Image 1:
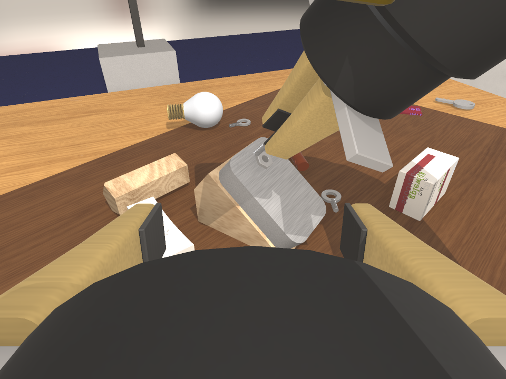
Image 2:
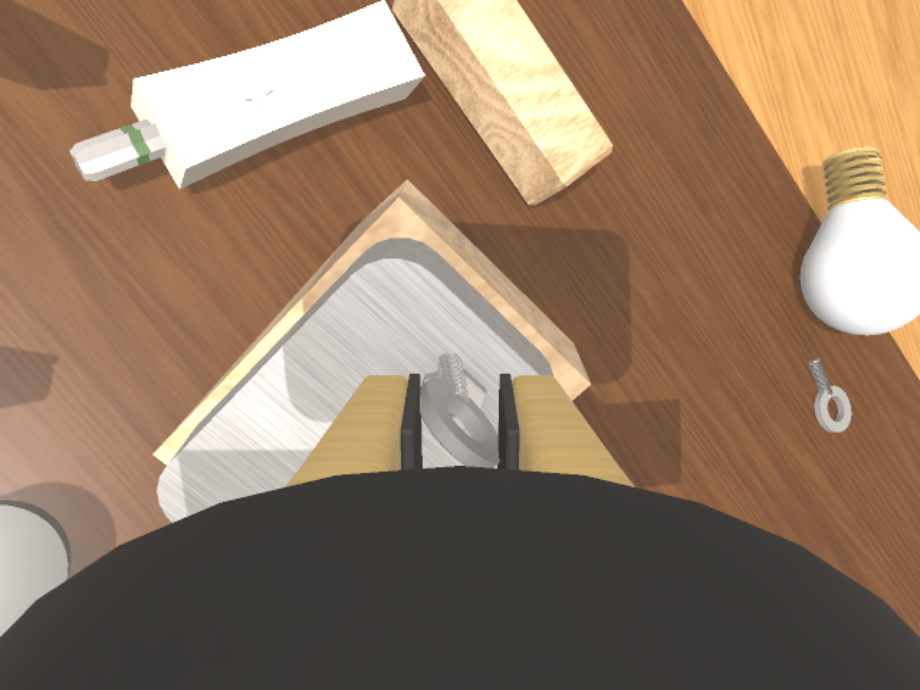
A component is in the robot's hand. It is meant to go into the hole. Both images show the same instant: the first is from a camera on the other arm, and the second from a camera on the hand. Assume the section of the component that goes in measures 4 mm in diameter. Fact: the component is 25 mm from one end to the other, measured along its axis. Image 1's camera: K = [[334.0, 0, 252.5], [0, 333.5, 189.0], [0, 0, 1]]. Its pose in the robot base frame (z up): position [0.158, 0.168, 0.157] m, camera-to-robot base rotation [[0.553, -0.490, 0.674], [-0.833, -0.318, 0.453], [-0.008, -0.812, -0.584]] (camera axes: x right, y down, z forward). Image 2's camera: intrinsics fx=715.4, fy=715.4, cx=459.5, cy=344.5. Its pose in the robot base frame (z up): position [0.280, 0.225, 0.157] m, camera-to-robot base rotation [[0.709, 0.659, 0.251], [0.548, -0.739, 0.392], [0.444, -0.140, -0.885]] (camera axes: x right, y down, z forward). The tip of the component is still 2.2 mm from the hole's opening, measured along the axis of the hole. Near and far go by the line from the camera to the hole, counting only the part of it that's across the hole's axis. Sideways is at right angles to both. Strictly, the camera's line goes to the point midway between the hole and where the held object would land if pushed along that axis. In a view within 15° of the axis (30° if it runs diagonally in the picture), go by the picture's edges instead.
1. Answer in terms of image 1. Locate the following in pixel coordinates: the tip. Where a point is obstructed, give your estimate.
(255, 153)
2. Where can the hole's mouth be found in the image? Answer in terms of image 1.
(265, 158)
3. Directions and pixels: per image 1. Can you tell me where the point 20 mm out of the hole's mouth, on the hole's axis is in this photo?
(283, 141)
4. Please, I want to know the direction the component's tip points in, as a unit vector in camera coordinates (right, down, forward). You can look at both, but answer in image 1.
[-0.62, 0.49, 0.62]
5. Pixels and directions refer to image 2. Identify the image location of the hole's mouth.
(451, 404)
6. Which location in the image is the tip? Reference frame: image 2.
(449, 362)
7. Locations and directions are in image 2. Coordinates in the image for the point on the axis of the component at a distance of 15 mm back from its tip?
(458, 414)
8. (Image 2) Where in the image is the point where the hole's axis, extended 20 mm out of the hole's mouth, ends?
(449, 466)
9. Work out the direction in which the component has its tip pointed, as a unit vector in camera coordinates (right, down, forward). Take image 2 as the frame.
[-0.10, -0.48, 0.87]
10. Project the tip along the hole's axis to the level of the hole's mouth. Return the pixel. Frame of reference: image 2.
(449, 357)
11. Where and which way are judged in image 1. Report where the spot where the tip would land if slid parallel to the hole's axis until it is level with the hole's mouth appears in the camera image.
(253, 155)
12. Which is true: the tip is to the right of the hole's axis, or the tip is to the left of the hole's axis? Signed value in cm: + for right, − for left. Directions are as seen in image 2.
-0.05
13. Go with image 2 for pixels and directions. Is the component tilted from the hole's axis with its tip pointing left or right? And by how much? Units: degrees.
left, 5.9°
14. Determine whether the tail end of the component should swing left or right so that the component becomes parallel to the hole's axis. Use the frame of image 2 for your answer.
left
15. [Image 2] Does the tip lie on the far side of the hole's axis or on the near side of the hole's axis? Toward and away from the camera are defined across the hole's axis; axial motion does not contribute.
near side
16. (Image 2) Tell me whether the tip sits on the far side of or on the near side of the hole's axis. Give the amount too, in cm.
near side, 0.86 cm
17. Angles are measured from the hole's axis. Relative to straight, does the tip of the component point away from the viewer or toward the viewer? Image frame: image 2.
toward
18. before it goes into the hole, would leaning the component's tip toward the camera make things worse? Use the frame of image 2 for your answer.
yes
